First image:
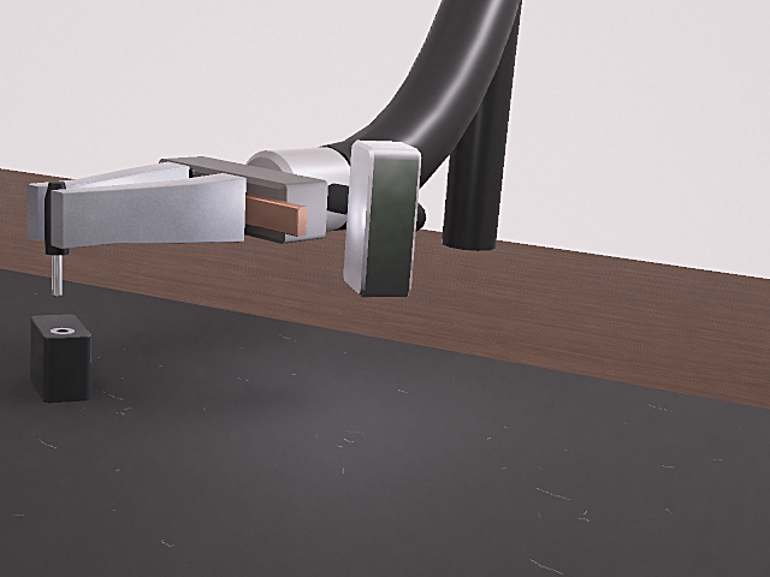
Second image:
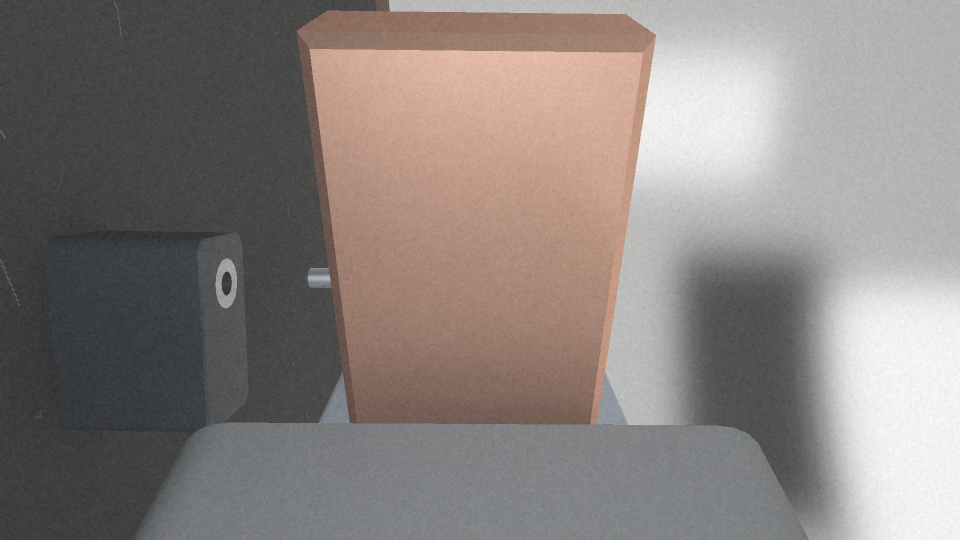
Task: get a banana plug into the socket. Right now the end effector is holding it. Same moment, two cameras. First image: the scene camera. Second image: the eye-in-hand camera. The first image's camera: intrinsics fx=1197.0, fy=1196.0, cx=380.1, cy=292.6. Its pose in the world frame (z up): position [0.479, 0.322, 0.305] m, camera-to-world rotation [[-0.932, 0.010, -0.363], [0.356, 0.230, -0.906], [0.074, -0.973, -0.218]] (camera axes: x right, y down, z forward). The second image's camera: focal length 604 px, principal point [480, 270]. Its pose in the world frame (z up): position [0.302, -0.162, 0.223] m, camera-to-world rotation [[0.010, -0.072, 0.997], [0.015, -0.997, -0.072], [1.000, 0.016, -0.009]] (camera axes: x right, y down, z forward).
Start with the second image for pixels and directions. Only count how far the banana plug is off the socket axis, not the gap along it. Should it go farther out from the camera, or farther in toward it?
Farther in toward the camera, 2.5 mm.
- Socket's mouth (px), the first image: [62, 331]
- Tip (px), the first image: [57, 295]
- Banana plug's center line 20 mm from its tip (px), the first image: [56, 248]
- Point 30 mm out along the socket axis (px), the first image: [63, 260]
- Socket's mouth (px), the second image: [226, 283]
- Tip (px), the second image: [307, 277]
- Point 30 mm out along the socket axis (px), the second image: [376, 285]
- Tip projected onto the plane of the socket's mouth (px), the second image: [232, 276]
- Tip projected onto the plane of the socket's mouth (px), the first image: [56, 331]
